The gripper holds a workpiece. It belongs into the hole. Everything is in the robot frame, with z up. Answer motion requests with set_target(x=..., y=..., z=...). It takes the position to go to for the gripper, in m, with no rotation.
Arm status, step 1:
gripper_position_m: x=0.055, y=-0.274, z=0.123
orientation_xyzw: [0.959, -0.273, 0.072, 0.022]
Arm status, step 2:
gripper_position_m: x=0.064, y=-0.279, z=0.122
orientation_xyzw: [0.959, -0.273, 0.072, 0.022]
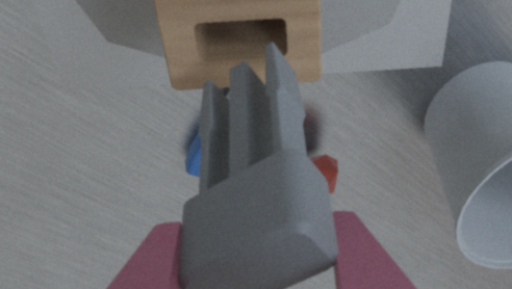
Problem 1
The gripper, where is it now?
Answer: x=0.064, y=-0.279, z=0.122
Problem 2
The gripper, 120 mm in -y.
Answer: set_target(x=0.064, y=-0.399, z=0.122)
